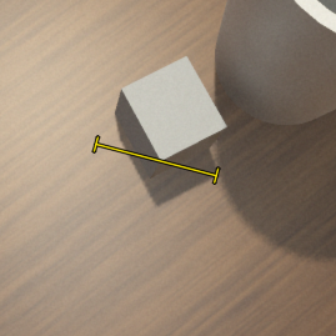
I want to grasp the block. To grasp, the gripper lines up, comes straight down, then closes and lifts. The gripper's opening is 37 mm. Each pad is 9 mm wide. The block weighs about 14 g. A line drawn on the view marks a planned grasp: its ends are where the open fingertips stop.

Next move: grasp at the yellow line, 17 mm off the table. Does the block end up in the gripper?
No
